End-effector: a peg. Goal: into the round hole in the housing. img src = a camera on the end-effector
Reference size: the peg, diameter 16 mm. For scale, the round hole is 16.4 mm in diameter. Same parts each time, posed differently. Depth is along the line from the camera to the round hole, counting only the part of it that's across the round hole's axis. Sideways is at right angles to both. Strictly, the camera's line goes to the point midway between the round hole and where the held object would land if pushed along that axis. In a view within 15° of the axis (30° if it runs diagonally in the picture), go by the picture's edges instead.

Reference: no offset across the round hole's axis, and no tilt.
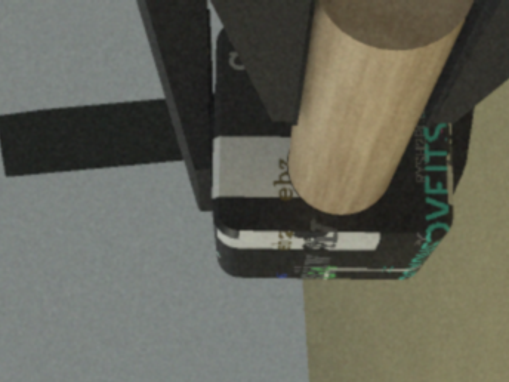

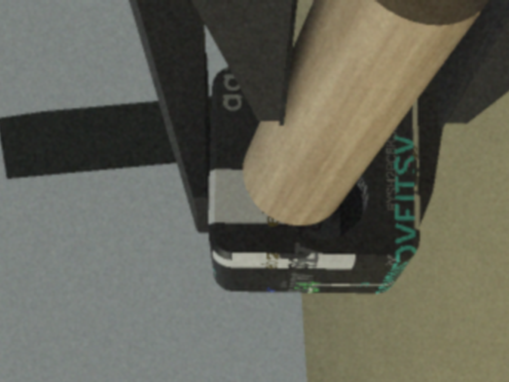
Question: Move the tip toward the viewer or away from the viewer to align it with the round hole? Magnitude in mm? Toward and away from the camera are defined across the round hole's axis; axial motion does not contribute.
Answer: Away, 5 mm
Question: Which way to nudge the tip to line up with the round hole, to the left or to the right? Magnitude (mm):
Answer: Right, 5 mm
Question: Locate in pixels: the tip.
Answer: [294, 176]
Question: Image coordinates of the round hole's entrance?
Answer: [320, 194]

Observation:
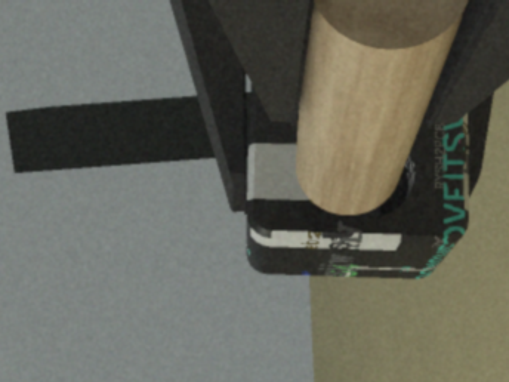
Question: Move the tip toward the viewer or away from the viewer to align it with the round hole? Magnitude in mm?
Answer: Away, 5 mm
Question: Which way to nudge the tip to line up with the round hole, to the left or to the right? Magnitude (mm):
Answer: Right, 3 mm
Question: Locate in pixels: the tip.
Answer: [348, 164]
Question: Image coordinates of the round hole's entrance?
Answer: [365, 171]

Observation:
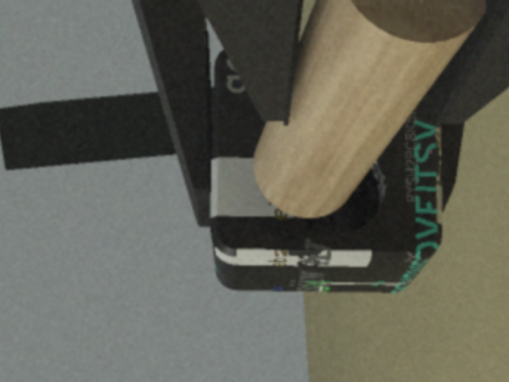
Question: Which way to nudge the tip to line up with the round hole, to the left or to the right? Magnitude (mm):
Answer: Right, 5 mm
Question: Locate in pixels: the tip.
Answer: [305, 167]
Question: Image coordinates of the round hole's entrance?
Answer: [333, 185]

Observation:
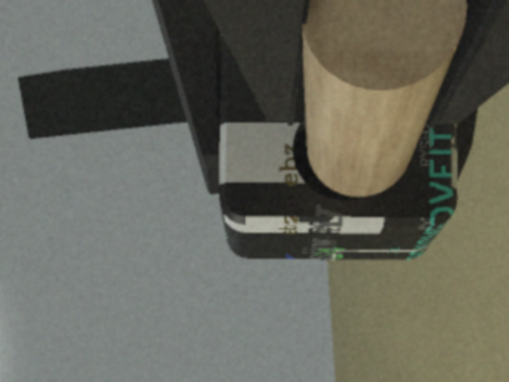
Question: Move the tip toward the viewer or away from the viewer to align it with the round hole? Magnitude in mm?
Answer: Toward, 1 mm
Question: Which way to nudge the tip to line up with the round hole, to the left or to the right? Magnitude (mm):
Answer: Left, 2 mm
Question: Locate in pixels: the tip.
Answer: [359, 144]
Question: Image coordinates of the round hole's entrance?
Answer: [345, 149]

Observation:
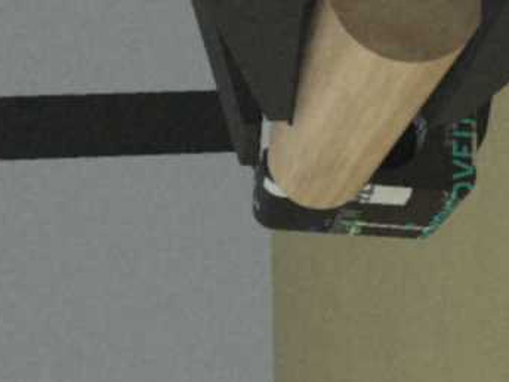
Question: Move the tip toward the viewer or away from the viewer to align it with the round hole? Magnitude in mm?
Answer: Away, 15 mm
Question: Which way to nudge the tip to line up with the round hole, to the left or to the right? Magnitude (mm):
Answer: Right, 7 mm
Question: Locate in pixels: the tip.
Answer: [319, 158]
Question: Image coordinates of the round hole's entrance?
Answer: [378, 125]

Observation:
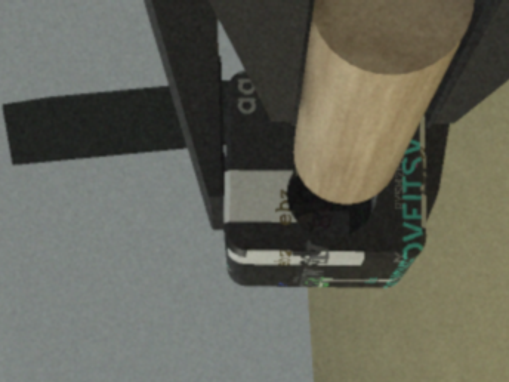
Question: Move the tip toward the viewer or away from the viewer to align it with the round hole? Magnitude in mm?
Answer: Away, 2 mm
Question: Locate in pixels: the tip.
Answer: [346, 152]
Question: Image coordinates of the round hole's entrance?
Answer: [331, 194]

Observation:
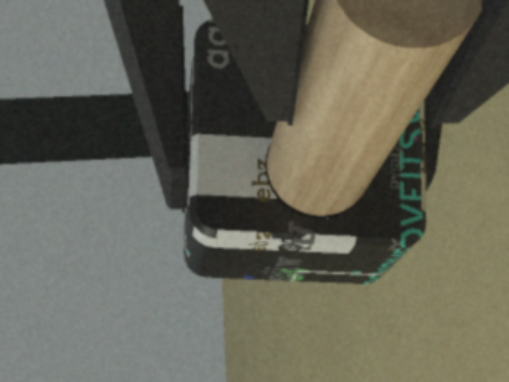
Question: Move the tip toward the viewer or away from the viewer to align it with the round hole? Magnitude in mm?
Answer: 0 mm
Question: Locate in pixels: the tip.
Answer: [318, 165]
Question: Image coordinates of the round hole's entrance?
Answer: [317, 167]
